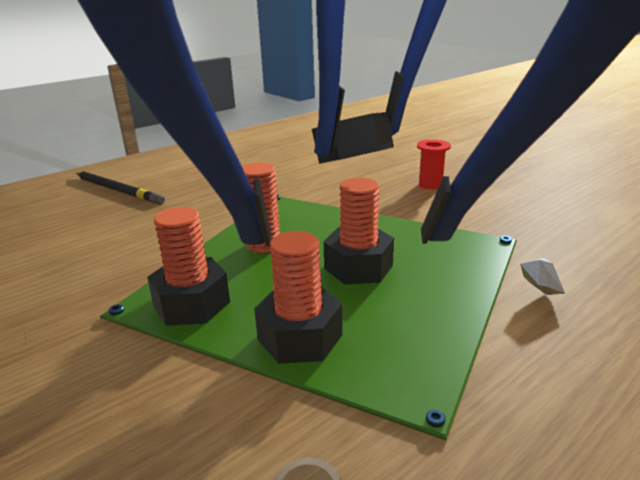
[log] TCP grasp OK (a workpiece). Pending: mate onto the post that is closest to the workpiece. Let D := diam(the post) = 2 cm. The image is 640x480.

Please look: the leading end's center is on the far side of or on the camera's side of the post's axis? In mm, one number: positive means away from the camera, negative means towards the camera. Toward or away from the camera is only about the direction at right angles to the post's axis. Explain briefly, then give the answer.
Leading end at (356, 155), post at (359, 184)
Gap along the axis ≈ 14.1 mm
Pushed straight on, it lands at (356, 183)
Its miss has a component of 1.2 px away from the camera
Scale that way ≈ 0.76 px/mm
Offset = 1.2 / 0.76 = 1.6 mm
=> 1.6
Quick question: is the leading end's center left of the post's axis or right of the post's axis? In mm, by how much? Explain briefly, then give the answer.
Leading end at (356, 155), post at (359, 184)
Gap along the axis ≈ 14.1 mm
Pushed straight on, it lands at (356, 183)
Its miss has a component of 2.9 px left
Scale that way ≈ 2.04 px/mm
Offset = 2.9 / 2.04 = 1.4 mm
=> 1.4 mm left
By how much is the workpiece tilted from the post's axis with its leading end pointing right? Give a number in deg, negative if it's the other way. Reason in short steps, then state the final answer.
Leading end at (356, 155)
10 mm back along its center line: (352, 135)
If it were straight, that would be at (356, 135)
The difference has a component of 4.5 px left
At about 2.12 px/mm, that's 4.5 / 2.12 = 2.1 mm
Its tail end leans asin(2.1 / 10) = 12° that way, so its leading end points right
=> 12
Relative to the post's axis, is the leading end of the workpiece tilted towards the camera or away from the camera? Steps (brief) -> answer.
If it were straight, the workpiece would be seen about 71° from end-on
It's seen about 89° from end-on
Its tail end leans 89 - 71 = 18° away from the camera, so its leading end points towards the camera
=> Towards
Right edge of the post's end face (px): (377, 184)
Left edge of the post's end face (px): (340, 184)
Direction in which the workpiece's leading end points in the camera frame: [0.22, 0.96, 0.16]
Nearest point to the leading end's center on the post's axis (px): (359, 156)
